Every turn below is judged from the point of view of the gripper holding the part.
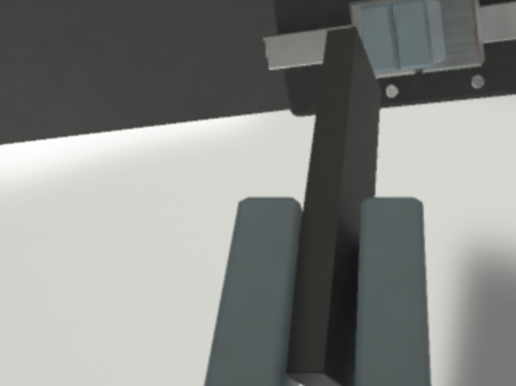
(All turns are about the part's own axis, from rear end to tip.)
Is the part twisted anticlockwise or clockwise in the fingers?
Anticlockwise
